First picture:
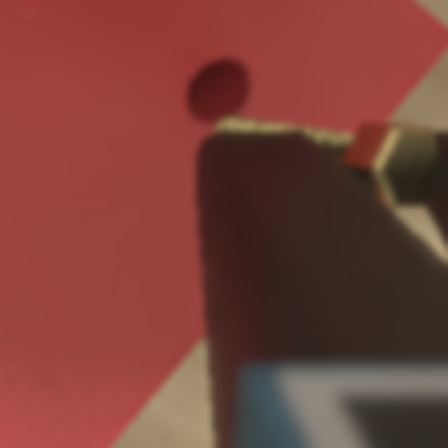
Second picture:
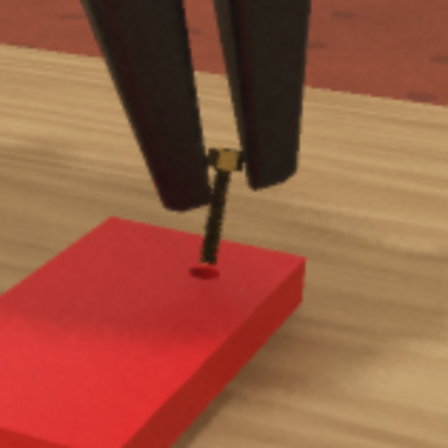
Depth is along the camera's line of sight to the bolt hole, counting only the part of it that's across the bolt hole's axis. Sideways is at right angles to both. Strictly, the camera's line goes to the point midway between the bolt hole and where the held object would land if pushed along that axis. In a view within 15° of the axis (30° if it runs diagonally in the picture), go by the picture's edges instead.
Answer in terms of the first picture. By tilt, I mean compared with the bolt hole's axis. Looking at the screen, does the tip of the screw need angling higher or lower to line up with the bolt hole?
Higher

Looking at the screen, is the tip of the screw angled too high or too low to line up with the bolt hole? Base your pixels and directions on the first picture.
Too low

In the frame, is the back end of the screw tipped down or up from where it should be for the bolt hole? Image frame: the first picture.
up

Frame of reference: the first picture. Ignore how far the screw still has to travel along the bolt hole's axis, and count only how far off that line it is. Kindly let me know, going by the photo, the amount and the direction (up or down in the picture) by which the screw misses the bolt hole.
Down, 1.9 mm

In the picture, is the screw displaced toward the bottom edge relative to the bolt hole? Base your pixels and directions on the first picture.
Yes

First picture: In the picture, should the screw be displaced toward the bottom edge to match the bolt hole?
No
